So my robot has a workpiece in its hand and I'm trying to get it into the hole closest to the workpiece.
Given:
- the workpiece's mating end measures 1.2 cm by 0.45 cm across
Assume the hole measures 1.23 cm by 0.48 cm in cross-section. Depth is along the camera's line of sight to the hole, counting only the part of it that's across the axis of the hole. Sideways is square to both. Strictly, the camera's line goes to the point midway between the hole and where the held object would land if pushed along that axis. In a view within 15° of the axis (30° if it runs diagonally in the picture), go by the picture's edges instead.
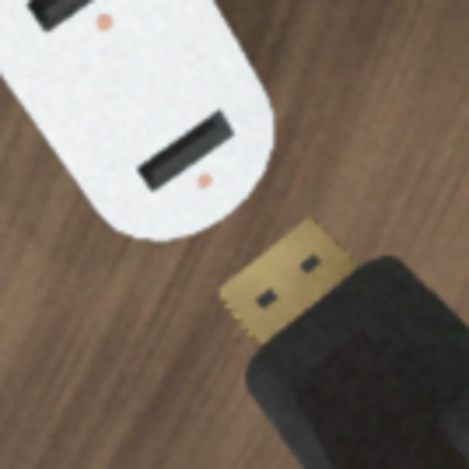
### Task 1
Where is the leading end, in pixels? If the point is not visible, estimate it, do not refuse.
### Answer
x=271, y=265
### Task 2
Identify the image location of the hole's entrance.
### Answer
x=186, y=151
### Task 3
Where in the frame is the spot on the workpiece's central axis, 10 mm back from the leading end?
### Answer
x=317, y=318
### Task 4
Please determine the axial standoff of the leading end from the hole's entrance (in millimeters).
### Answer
24.8 mm
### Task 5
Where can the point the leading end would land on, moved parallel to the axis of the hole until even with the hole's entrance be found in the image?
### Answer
x=187, y=150
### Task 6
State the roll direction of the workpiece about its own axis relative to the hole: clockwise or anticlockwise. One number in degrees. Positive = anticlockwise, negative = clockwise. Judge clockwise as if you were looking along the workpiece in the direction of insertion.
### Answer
+2
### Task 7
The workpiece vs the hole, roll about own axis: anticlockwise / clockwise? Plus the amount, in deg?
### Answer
Anticlockwise, 2°
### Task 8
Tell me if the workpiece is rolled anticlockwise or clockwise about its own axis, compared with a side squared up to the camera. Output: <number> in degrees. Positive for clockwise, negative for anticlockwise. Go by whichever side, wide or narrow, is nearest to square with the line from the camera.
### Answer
+6
